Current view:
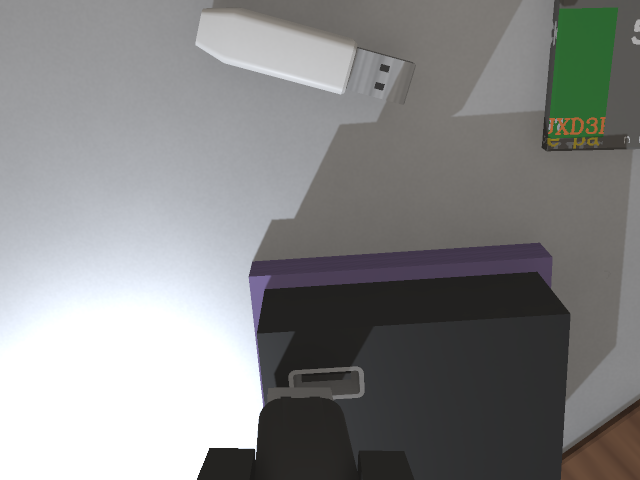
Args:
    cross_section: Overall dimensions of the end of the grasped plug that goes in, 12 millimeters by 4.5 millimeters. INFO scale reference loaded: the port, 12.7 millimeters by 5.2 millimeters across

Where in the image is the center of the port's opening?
(326, 384)

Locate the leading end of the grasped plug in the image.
(299, 398)

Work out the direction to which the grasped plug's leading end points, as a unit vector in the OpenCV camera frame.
[-0.06, -0.14, 0.99]

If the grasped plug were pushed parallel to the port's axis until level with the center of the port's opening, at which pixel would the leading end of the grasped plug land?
(299, 393)

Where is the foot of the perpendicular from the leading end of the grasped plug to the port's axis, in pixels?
(326, 389)

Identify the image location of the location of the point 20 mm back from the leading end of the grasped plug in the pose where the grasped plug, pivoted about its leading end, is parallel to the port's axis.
(296, 467)

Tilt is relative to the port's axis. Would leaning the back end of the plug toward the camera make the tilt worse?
Yes

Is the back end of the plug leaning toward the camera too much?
Yes

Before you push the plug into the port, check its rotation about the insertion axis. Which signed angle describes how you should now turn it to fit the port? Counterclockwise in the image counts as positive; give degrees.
+5°

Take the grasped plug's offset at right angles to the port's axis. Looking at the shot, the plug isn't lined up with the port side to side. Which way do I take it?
Right

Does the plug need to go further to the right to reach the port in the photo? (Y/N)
Y

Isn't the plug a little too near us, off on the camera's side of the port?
No

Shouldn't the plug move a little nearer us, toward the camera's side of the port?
Yes

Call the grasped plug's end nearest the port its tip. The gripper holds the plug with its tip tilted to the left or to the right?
The tip is tilted to the left.

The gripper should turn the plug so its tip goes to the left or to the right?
So the tip goes to the right.

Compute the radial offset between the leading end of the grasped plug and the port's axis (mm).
6
